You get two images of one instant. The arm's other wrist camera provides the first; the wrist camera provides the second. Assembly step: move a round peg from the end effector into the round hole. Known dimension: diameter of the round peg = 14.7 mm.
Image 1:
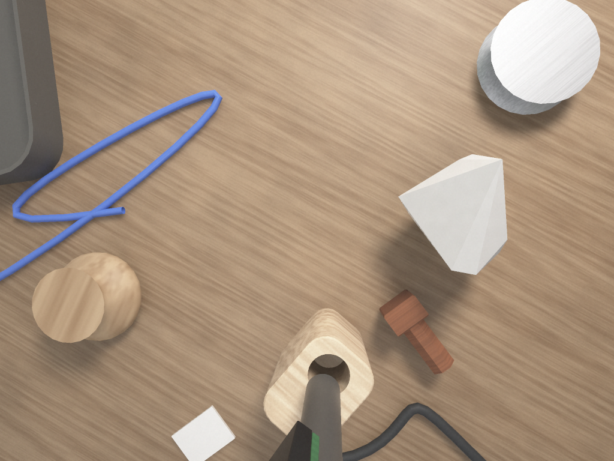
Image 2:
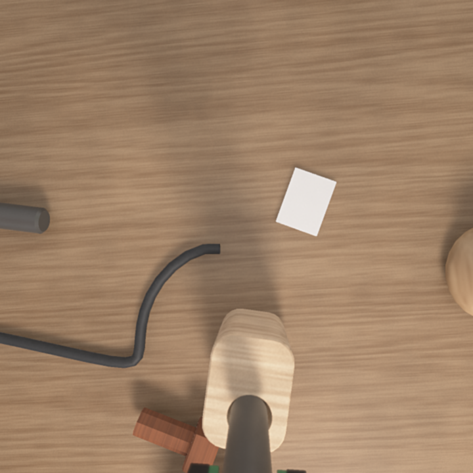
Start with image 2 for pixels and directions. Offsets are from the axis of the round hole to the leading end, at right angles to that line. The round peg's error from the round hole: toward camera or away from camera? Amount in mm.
Toward camera, 4.7 mm.
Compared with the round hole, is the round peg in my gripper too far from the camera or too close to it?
It's too close to the camera.
